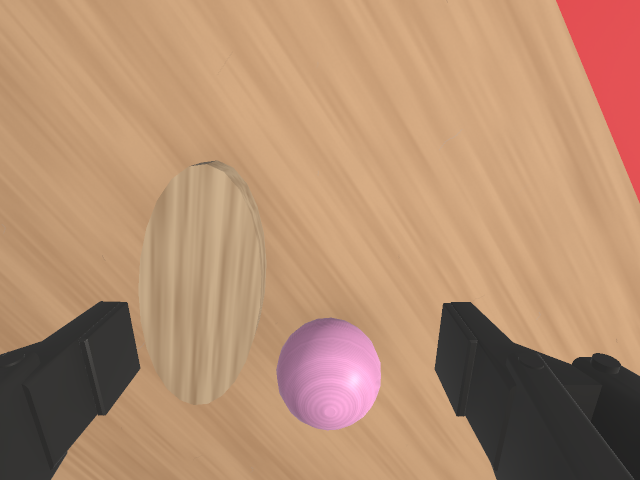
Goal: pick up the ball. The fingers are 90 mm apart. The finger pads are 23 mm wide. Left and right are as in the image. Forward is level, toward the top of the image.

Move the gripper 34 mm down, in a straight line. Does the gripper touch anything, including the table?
No
